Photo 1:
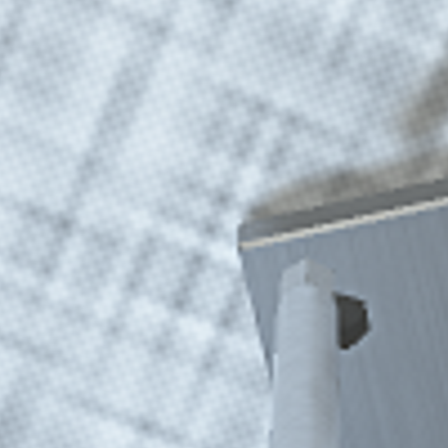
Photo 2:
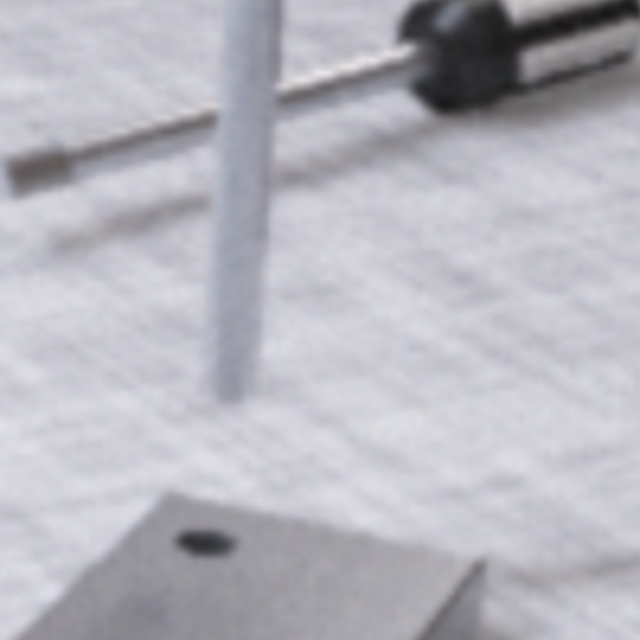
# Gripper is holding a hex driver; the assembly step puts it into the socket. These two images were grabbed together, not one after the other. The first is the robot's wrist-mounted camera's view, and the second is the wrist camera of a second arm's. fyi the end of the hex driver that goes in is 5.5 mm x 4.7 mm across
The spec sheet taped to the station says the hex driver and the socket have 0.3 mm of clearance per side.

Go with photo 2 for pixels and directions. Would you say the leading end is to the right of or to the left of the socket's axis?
Right
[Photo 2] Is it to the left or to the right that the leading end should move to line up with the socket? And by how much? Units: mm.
Left, 1.3 mm
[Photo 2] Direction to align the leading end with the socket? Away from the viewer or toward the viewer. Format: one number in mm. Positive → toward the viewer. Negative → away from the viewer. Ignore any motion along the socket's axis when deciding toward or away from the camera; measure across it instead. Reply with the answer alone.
7.7
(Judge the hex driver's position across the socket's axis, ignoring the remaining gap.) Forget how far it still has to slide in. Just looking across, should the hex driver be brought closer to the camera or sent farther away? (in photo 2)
closer
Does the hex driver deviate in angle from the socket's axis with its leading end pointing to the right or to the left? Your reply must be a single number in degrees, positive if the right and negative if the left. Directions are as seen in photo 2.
0
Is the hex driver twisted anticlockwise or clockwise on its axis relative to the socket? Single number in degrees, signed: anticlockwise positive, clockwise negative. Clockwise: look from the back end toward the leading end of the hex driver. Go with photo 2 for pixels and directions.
-10
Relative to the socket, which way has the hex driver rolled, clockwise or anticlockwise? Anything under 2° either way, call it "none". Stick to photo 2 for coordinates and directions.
Clockwise
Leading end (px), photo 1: [308, 284]
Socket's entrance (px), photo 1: [340, 321]
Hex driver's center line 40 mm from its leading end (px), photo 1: [305, 420]
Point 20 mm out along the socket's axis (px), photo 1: [342, 385]
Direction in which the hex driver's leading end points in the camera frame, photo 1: [-0.05, -0.29, 0.96]
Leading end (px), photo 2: [228, 395]
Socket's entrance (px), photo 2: [205, 543]
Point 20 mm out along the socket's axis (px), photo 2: [217, 343]
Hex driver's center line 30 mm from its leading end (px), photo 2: [248, 88]
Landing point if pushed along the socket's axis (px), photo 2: [221, 508]
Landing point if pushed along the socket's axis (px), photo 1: [308, 251]
